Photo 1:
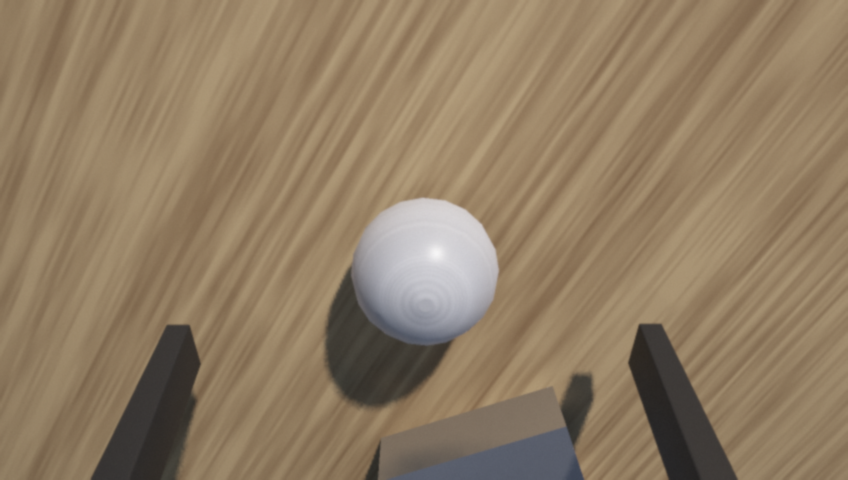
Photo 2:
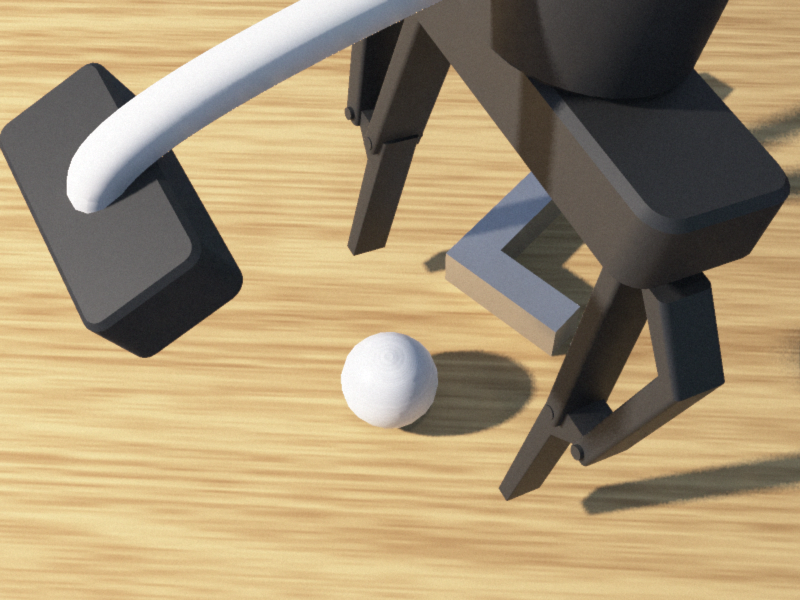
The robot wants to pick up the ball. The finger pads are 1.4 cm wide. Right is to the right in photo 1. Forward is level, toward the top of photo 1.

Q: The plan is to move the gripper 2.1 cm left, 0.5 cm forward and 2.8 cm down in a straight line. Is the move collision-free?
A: No.
